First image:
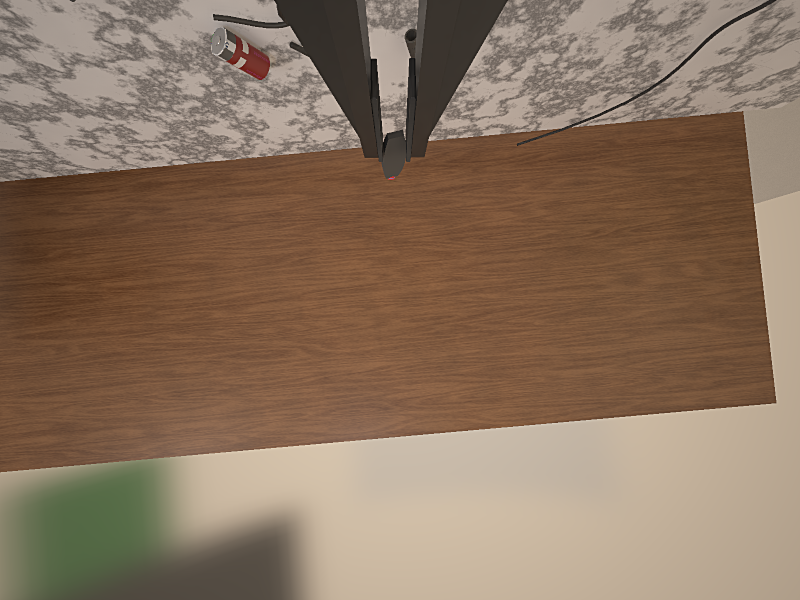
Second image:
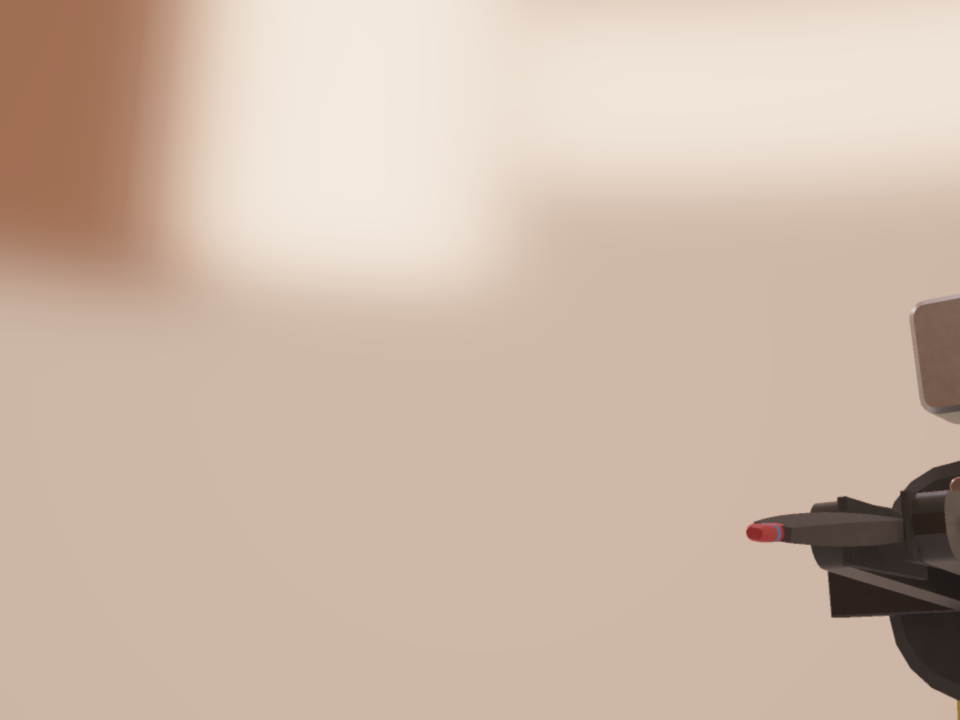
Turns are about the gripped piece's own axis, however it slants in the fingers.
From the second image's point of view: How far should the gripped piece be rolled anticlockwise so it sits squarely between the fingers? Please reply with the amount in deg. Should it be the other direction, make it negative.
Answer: 13

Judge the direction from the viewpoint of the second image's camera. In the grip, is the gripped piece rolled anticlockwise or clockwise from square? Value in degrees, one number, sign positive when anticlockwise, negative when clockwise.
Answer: -13

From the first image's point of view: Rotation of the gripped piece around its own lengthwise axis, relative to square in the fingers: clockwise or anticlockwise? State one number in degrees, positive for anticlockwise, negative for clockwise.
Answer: 13
